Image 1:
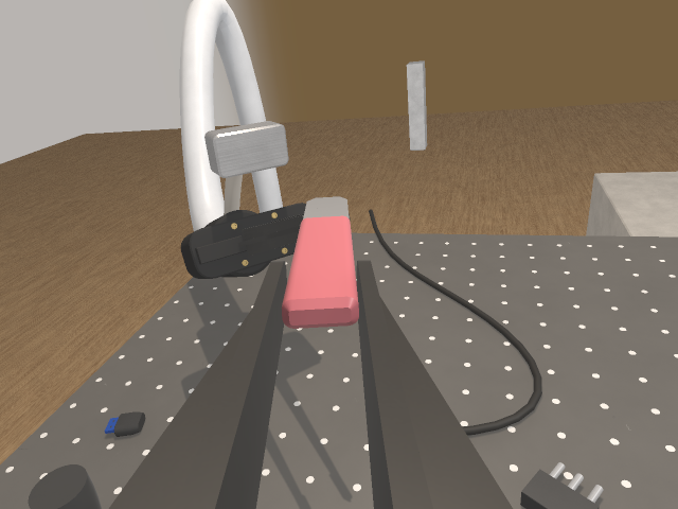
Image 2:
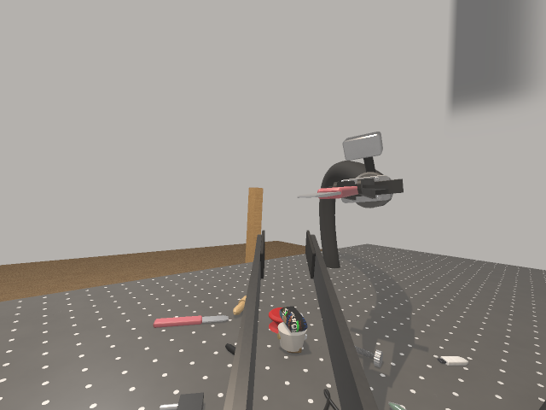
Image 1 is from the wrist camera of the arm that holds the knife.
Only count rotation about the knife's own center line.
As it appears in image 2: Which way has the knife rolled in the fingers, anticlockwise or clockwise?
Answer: clockwise
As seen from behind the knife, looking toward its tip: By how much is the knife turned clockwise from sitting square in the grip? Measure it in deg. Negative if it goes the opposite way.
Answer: -3
